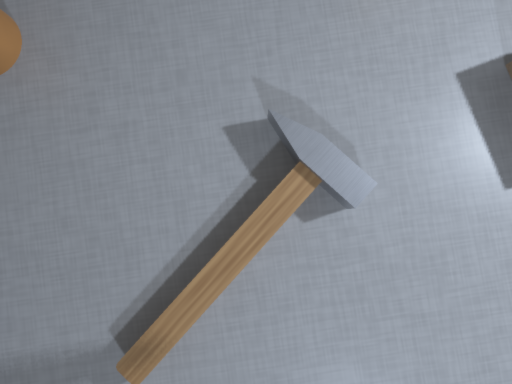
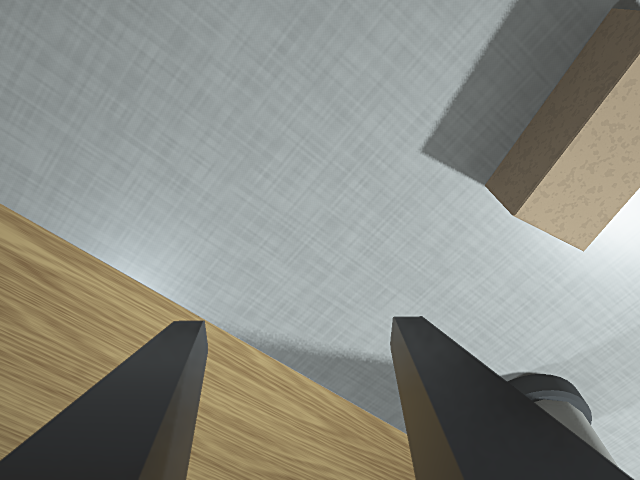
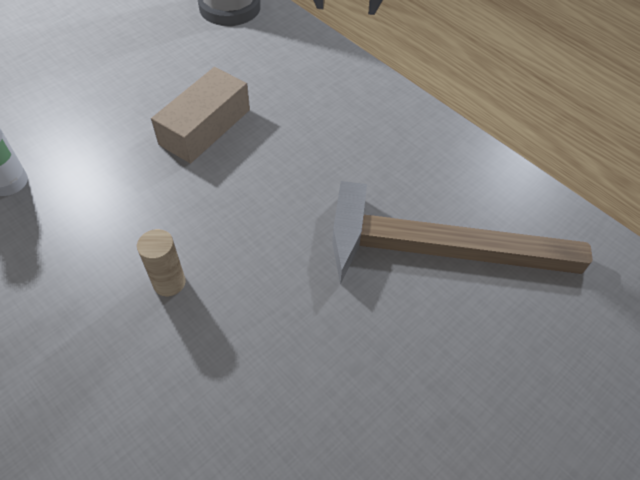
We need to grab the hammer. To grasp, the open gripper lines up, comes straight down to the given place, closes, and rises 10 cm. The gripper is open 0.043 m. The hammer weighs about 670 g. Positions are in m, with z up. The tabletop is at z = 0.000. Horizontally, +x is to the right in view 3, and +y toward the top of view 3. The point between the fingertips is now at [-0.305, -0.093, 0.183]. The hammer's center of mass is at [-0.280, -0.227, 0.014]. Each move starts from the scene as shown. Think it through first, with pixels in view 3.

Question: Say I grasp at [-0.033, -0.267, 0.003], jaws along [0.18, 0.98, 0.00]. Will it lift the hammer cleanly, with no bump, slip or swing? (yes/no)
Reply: Open fingertips: [600, 283] and [597, 249]
Their height above the table: 0.003 m
Way in: clear.
Between the pads: nothing. They close 0.009 m to the side of it.
Answer: no

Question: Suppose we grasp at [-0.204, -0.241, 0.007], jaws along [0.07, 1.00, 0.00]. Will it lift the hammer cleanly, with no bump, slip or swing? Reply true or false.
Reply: Open fingertips: [435, 258] and [433, 225]
Their height above the table: 0.007 m
Way in: clear.
The fingers overlap it by 0.015 m from their tips.
Width at the pads: 0.026 m
Once gripped, the pads press on it about 5° from head-on.
Weight: about 670 g
Center of mass: [363, 226], 0.077 m horizontally from the middle of where it's gripped
That's more twist than the pads can resist.
Answer: false
